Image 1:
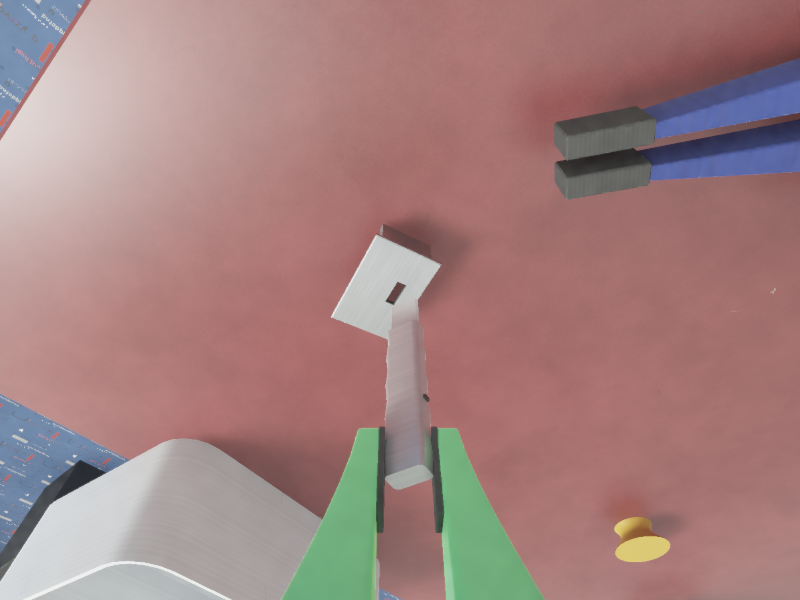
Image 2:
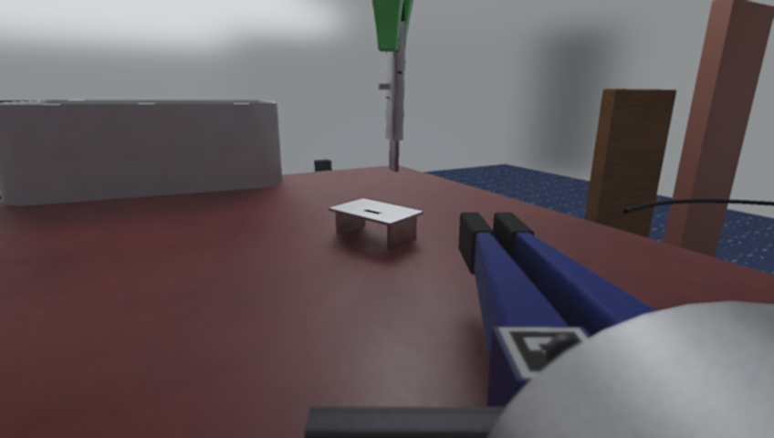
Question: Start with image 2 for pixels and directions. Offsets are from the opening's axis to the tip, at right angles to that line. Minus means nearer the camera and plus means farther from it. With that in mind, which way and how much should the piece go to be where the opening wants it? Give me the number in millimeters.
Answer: +6.5 mm
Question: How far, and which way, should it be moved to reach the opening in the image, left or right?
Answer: 12.0 mm left
